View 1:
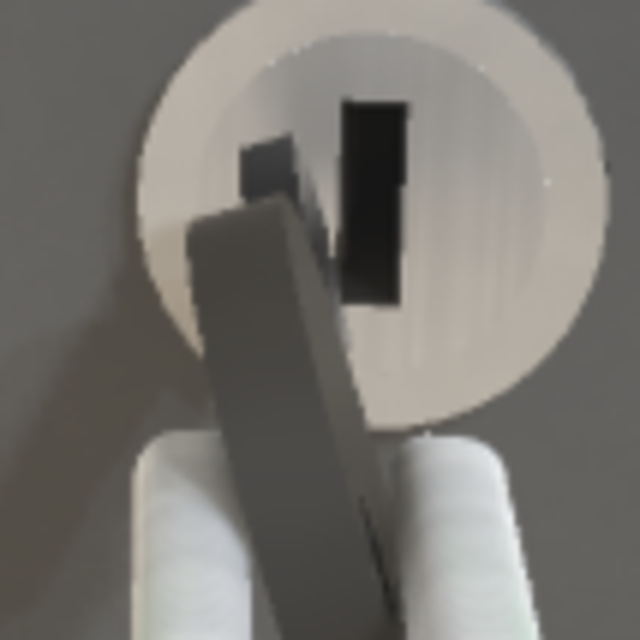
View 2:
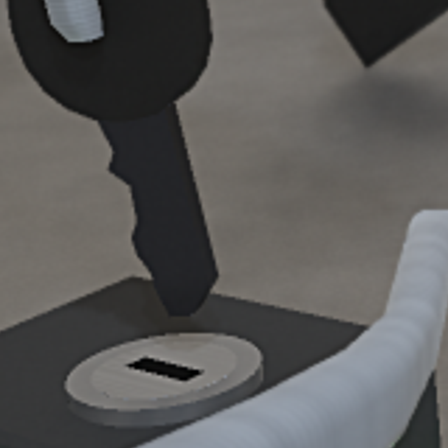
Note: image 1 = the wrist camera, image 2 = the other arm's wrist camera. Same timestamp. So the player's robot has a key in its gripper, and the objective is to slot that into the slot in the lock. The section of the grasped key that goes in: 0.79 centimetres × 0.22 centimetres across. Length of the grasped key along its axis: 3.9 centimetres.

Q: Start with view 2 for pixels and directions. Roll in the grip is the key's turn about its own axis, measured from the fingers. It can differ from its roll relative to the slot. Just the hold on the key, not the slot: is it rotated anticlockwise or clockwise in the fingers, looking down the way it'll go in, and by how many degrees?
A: Anticlockwise, 18°
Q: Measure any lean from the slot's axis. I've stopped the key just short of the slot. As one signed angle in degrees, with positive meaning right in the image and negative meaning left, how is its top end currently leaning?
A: -7°
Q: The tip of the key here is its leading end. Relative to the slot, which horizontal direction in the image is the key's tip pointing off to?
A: Right
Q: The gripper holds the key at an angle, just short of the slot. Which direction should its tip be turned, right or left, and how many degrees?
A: Left, 7 degrees
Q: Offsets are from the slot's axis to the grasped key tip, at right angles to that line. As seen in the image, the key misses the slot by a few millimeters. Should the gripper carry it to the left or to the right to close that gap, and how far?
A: To the left, 2.6 mm
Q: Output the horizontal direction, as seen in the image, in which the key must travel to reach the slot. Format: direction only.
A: left
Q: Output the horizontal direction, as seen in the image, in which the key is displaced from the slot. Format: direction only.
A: right
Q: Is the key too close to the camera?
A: No.
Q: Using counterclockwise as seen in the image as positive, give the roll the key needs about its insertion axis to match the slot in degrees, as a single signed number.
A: -18
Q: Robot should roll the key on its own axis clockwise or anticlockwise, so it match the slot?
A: clockwise
